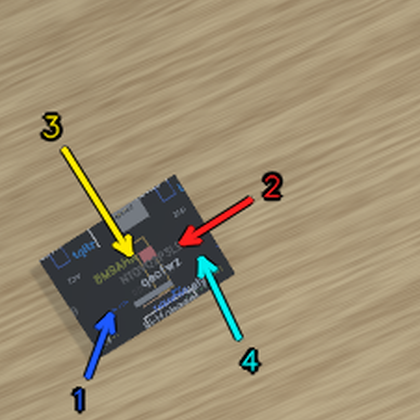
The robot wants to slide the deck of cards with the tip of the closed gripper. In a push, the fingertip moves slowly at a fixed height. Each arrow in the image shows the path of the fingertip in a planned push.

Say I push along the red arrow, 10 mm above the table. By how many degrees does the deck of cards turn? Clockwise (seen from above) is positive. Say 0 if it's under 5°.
0
